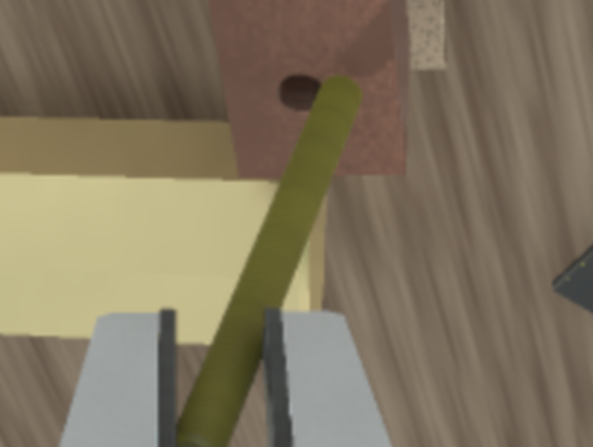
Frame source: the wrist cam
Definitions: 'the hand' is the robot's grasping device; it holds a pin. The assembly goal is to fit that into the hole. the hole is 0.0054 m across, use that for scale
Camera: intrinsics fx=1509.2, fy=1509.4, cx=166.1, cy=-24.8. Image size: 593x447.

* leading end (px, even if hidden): (342, 90)
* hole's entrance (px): (300, 92)
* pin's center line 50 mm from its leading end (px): (208, 419)
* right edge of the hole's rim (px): (324, 95)
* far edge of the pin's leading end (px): (341, 103)
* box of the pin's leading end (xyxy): [326, 76, 358, 103]
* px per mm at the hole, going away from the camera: 6.9
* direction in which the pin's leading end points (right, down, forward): [0.33, -0.51, 0.79]
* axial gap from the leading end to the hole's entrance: 2.0 mm
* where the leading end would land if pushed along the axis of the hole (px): (343, 79)
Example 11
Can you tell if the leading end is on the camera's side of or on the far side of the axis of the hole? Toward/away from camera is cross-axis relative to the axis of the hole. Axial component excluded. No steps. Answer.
camera's side
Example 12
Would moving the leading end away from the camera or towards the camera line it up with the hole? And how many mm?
away, 2.6 mm
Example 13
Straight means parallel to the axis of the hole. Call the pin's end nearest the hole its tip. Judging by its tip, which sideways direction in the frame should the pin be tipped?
Left
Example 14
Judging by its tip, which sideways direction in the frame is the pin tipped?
Right
